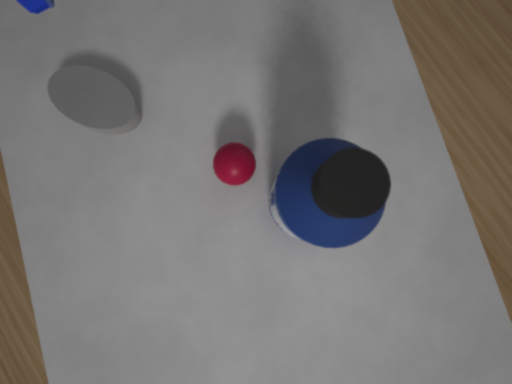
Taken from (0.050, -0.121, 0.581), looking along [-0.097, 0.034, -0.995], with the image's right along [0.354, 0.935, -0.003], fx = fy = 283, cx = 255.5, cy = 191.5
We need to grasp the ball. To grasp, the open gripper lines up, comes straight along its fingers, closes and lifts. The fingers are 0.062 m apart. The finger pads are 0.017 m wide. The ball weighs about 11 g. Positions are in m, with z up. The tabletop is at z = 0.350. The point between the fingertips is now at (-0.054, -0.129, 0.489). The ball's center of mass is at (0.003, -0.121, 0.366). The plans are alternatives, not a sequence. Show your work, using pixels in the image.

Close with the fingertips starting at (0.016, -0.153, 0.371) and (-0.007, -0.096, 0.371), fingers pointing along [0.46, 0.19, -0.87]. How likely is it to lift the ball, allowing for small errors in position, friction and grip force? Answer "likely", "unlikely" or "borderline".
Open fingertips: (200, 195) and (260, 139)
Their height above the table: 0.021 m
Way in: clear.
The fingers overlap it by 0.013 m from their tips.
Width at the pads: 0.031 m
Once gripped, the pads press on it about 15° from head-on.
Weight: about 11 g
Center of mass: (234, 164)
The pads can hold that.
Answer: likely

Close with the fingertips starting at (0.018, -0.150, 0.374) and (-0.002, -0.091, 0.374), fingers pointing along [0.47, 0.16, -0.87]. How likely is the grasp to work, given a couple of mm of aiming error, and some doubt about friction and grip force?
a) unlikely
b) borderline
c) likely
Open fingertips: (204, 195) and (269, 142)
Their height above the table: 0.024 m
Way in: clear.
The fingers overlap it by 0.012 m from their tips.
Width at the pads: 0.031 m
Once gripped, the pads press on it about 15° from head-on.
Weight: about 11 g
Center of mass: (234, 164)
The pads can hold that.
Answer: c
